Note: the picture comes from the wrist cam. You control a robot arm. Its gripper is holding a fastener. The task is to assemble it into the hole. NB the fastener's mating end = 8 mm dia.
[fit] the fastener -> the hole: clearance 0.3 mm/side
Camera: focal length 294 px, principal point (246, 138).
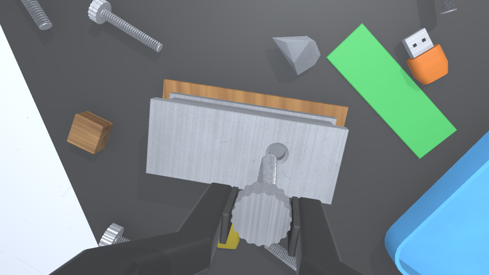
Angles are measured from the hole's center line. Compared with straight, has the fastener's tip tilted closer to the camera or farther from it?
Closer to the camera.
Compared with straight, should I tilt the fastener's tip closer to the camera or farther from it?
Farther from the camera.
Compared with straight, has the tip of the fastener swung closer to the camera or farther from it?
closer
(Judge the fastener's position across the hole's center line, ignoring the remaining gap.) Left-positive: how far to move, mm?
-4 mm
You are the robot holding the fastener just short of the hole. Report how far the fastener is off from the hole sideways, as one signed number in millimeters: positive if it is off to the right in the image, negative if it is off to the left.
-4 mm
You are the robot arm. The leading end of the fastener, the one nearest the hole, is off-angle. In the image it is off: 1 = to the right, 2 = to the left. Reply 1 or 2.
1
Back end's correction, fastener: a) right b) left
a
